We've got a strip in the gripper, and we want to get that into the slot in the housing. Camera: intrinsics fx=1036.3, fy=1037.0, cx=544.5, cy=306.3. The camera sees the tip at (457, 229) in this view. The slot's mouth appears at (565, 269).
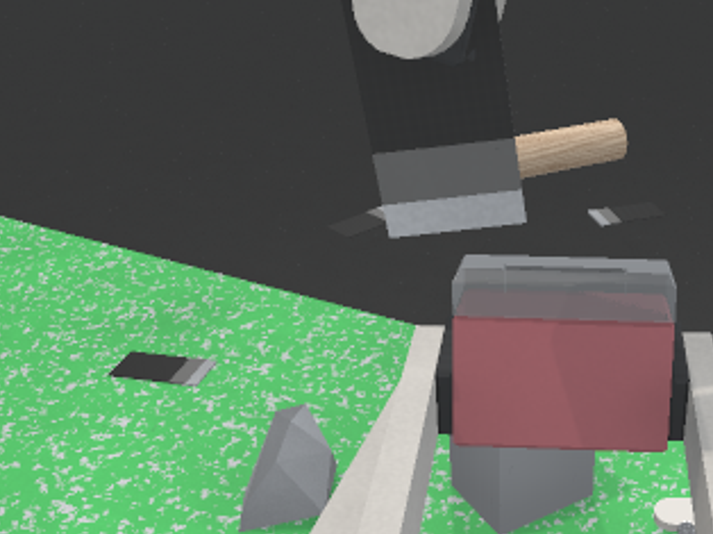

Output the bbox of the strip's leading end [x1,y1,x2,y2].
[389, 220, 526, 238]

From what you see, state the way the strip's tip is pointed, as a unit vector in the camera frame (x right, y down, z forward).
[0.12, 0.88, 0.46]

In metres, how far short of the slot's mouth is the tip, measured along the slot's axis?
0.010 m

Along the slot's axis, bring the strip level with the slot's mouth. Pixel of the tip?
(458, 314)

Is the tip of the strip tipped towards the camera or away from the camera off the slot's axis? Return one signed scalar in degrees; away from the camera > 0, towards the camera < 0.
11

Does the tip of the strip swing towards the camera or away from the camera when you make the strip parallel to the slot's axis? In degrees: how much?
Towards, 11°

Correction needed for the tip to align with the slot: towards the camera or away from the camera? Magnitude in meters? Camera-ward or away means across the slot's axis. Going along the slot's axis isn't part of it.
Away, 0.022 m

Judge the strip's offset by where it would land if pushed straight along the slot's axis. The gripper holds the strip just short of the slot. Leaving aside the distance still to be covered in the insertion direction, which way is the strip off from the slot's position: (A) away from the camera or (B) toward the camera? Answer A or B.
B

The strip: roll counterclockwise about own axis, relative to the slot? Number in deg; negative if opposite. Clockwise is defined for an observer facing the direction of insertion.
1
